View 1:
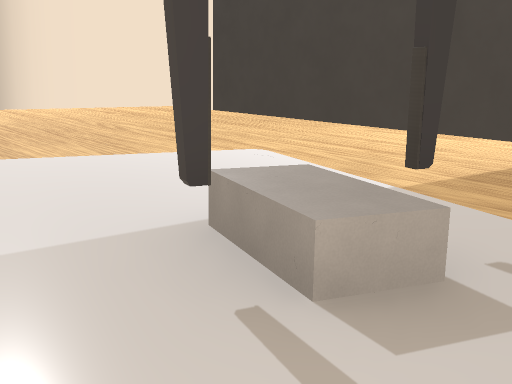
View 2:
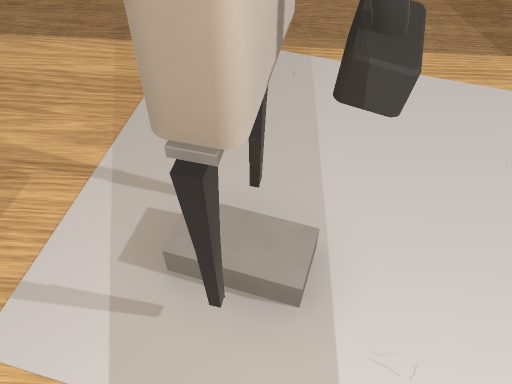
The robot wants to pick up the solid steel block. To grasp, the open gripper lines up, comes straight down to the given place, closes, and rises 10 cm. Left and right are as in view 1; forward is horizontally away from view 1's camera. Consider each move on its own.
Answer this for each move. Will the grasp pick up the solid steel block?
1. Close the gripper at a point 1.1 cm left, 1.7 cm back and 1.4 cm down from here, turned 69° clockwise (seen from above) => No.
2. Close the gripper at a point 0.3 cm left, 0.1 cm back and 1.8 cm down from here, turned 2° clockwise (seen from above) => Yes.
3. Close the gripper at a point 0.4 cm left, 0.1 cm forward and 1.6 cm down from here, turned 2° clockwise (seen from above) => Yes.
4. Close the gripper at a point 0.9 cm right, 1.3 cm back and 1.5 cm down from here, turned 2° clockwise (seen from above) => Yes.
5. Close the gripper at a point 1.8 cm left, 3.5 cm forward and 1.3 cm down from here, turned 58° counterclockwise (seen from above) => No.
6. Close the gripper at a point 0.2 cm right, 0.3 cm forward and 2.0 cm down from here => Yes.
